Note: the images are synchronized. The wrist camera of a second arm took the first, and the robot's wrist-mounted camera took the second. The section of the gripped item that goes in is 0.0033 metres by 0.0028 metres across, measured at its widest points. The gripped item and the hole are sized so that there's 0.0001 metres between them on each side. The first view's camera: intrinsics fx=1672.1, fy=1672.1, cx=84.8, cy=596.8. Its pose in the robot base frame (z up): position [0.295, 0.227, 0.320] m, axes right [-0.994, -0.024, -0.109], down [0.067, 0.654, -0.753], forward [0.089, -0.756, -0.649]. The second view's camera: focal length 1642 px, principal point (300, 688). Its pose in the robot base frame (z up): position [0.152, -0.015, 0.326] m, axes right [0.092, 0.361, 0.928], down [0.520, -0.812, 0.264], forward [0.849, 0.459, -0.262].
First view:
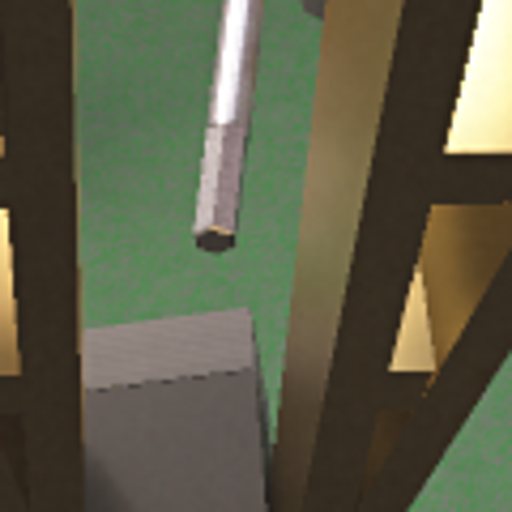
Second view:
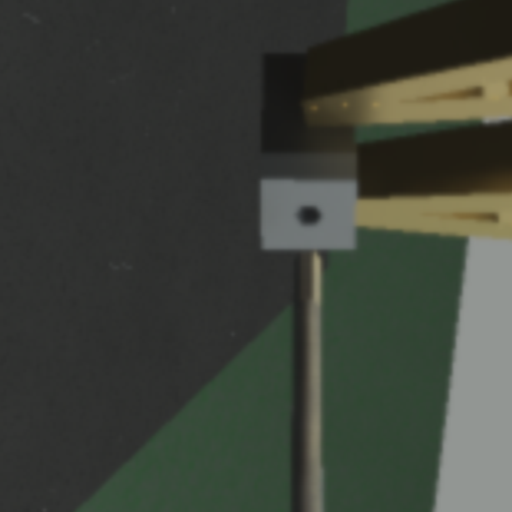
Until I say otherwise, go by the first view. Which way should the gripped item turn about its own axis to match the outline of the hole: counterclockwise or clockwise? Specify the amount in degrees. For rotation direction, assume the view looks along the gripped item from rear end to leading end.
Unclear from this view: probably between 17° clockwise and 13° counterclockwise. A closer look or another angle would help.

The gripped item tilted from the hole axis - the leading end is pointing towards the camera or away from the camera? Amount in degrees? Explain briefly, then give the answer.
Leading end at (214, 242)
10 mm back along its center line: (227, 136)
If it were straight, that would be at (207, 137)
The difference has a component of 1.1 px towards the camera
At about 9.5 px/mm, that's 1.1 / 9.5 = 0.1 mm
Its rear end leans asin(0.1 / 10) = 1° that way, so its leading end points away from the camera
Final answer: Away, 1°

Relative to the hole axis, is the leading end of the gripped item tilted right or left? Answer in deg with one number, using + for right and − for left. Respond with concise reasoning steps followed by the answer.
Leading end at (214, 242)
10 mm back along its center line: (227, 136)
If it were straight, that would be at (207, 137)
The difference has a component of 20.2 px right
At about 13.45 px/mm, that's 20.2 / 13.45 = 1.5 mm
Its rear end leans asin(1.5 / 10) = 9° that way, so its leading end points left
Final answer: -9
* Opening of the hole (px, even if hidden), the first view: (177, 370)
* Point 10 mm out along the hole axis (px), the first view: (171, 256)
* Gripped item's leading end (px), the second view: (307, 259)
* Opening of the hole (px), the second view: (308, 216)
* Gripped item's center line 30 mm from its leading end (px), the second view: (306, 424)
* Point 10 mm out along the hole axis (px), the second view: (308, 273)
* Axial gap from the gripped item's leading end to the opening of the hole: 10.9 mm
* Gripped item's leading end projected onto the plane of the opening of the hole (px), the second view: (307, 196)
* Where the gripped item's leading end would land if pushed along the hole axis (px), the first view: (223, 365)

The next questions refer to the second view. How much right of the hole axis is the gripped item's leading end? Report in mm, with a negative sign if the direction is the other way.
-0.2
